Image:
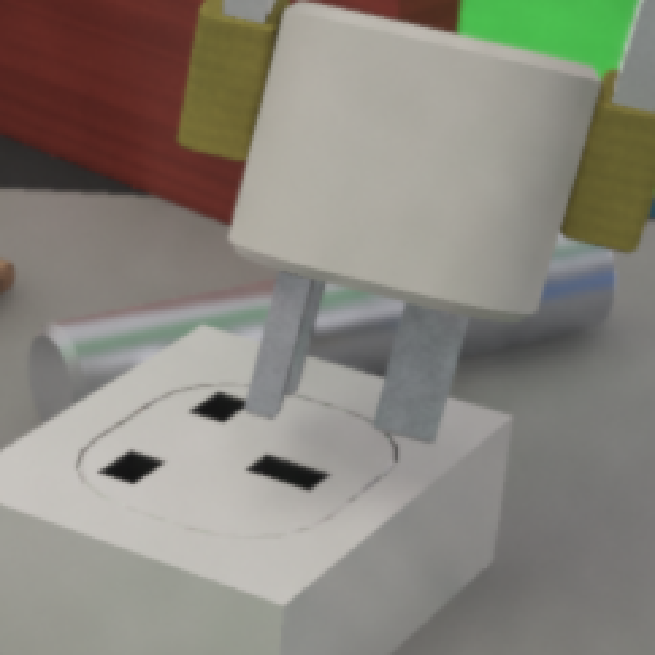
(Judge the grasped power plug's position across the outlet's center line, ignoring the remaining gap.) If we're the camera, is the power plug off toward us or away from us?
toward us
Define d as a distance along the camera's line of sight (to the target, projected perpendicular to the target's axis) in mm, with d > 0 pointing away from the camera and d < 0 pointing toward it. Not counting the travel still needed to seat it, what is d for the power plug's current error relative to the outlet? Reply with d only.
-8
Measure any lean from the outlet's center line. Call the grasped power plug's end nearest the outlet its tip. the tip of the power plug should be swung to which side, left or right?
right
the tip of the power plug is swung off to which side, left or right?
left
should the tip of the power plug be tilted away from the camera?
yes
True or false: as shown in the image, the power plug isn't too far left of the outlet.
True
